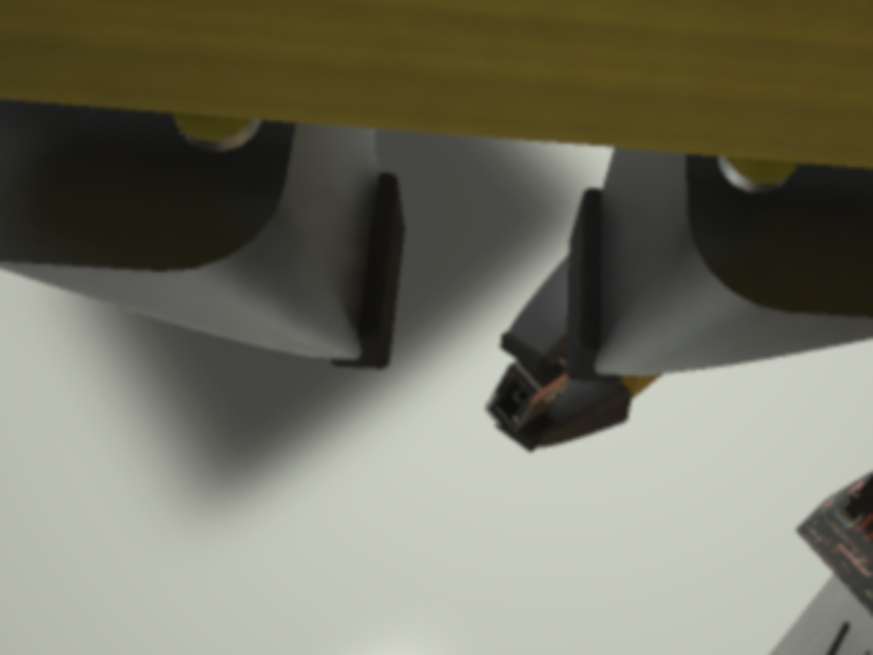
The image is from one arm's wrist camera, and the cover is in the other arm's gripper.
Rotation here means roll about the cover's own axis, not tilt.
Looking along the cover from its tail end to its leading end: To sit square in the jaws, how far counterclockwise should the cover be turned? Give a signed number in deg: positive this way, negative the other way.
-21

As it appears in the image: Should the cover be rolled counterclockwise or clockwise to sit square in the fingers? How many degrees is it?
counterclockwise, 21 deg

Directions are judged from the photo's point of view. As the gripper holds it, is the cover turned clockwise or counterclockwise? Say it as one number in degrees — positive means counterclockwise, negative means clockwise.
-21
